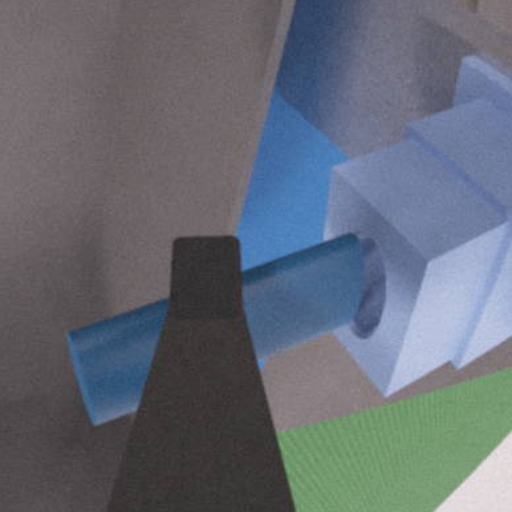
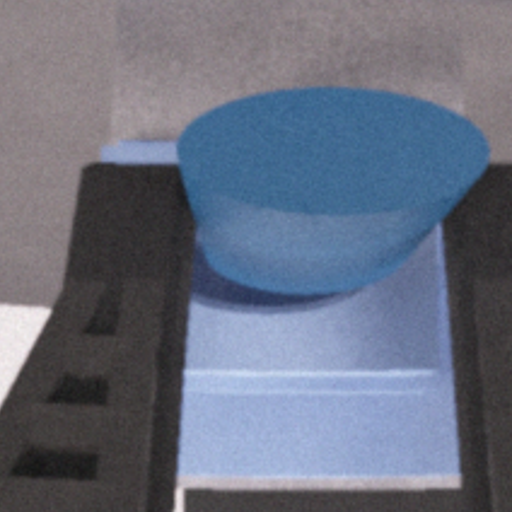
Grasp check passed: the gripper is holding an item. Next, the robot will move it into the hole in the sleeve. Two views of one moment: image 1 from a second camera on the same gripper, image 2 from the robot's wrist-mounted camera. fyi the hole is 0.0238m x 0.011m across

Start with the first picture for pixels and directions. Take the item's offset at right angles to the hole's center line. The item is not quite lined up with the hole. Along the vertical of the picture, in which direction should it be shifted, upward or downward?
Downward
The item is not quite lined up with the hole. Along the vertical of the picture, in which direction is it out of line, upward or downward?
Upward
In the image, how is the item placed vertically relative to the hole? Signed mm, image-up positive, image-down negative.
+3 mm
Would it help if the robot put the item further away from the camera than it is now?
Yes
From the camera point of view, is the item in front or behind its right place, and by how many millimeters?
In front, 4 mm
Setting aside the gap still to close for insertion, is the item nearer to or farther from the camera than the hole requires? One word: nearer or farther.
nearer
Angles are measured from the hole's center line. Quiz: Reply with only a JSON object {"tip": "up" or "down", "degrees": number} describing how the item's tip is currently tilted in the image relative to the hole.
{"tip": "down", "degrees": 3}
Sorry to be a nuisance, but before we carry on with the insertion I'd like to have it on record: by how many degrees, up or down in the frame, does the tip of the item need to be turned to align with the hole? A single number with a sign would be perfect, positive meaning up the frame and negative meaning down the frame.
+3°
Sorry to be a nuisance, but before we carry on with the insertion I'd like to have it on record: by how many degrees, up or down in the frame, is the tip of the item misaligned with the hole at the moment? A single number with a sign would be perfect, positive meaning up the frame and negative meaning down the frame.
-3°
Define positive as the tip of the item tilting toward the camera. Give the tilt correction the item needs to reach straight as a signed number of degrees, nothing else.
2
